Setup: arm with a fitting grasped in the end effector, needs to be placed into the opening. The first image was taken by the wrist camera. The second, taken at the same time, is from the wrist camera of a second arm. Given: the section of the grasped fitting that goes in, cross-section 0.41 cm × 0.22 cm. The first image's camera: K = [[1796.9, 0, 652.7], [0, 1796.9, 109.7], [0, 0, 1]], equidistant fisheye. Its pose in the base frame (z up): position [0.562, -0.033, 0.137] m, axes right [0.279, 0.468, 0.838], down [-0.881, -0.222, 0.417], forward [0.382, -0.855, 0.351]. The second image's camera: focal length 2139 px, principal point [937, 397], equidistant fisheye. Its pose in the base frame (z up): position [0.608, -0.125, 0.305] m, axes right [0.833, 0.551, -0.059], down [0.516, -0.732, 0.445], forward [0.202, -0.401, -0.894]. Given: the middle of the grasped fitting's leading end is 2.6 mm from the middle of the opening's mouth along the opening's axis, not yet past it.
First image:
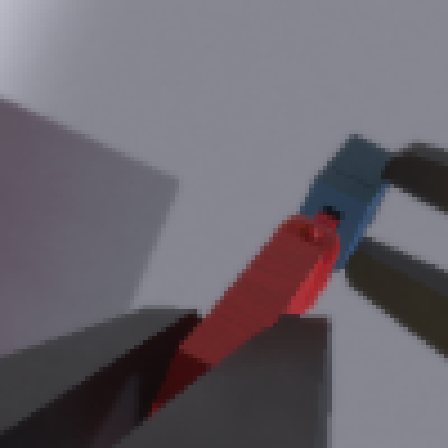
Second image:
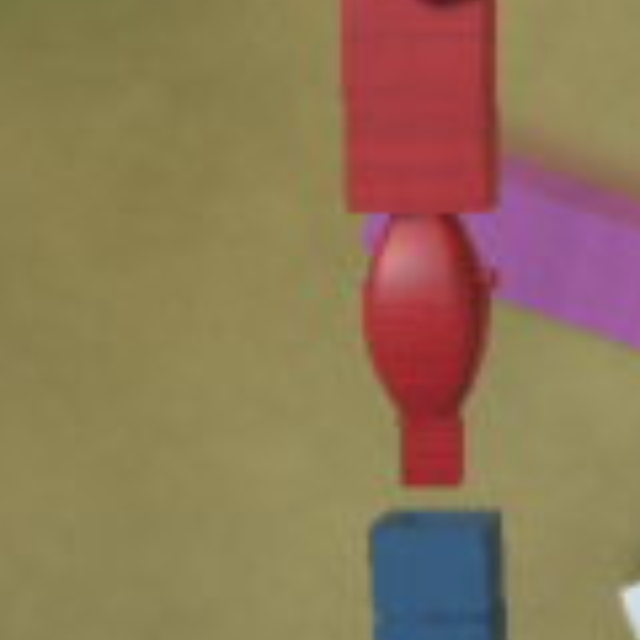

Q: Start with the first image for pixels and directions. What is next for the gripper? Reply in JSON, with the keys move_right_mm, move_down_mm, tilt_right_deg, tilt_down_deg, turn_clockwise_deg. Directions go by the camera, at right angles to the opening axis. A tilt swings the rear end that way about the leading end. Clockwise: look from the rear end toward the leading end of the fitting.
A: {"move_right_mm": 0.0, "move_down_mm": 0.0, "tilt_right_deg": 0, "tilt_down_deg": 0, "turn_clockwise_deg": 0}
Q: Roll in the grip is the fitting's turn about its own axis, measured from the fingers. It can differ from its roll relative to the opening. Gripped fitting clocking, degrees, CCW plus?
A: -24°
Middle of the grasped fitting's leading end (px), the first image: [321, 232]
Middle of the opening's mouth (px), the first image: [325, 226]
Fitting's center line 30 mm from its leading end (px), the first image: [256, 319]
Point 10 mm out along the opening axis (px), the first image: [306, 251]
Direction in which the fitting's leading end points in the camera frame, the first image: [0.01, -0.19, 0.98]
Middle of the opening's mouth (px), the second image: [435, 520]
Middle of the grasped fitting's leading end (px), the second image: [433, 484]
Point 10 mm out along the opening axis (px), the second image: [428, 380]
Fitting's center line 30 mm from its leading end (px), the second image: [419, 54]
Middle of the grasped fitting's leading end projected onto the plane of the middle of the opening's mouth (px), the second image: [435, 520]
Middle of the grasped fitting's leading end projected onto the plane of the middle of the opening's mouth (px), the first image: [326, 226]
